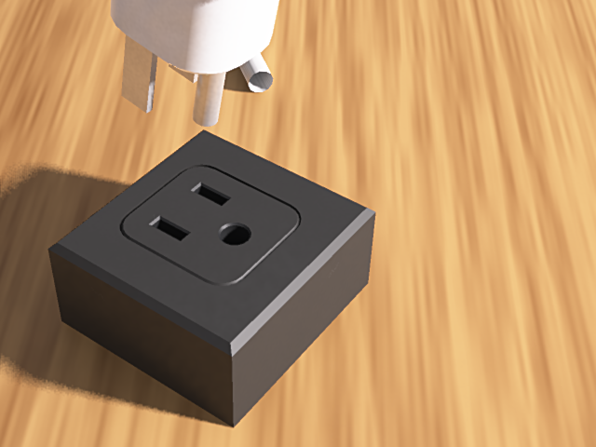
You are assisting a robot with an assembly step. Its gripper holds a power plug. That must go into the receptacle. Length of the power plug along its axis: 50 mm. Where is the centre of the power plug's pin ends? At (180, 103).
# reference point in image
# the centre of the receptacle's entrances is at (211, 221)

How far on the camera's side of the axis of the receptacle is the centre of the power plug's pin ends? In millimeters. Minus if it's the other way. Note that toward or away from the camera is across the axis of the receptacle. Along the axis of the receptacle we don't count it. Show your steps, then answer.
Tip at (180, 103), receptacle at (211, 221)
Gap along the axis ≈ 23.9 mm
Pushed straight in, it lands at (186, 200)
Its miss has a component of 22.1 px further from the camera
Scale that way ≈ 3.38 px/mm
Offset = 22.1 / 3.38 = 6.5 mm
=> -6.5
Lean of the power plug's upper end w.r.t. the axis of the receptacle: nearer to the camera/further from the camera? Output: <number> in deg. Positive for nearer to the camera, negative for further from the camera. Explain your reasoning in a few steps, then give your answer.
If it were straight, the power plug would be seen about 54° from end-on
It's seen about 49° from end-on
Its upper end leans 54 - 49 = 5° nearer to the camera, so its tip points further from the camera
=> 5
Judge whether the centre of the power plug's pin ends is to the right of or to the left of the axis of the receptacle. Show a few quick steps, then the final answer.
Tip at (180, 103), receptacle at (211, 221)
Gap along the axis ≈ 23.9 mm
Pushed straight in, it lands at (186, 200)
Its miss has a component of 23.3 px to the left
Scale that way ≈ 5.07 px/mm
Offset = 23.3 / 5.07 = 4.6 mm
=> left
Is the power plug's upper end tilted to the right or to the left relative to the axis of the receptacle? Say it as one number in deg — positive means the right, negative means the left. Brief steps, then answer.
Tip at (180, 103)
20 mm back along its center line: (192, 15)
If it were straight, that would be at (175, 8)
The difference has a component of 16.6 px to the right
At about 5.89 px/mm, that's 16.6 / 5.89 = 2.8 mm
Its upper end leans asin(2.8 / 20) = 8° that way, so its tip points to the left
=> 8
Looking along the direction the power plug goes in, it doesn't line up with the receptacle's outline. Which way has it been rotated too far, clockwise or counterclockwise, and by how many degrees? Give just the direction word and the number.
clockwise 2
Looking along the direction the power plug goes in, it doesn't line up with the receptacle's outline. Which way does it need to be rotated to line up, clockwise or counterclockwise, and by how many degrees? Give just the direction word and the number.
counterclockwise 2
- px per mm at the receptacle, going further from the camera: 3.5
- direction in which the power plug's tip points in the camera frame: [-0.18, 0.66, 0.73]
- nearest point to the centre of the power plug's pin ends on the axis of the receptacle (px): (207, 123)
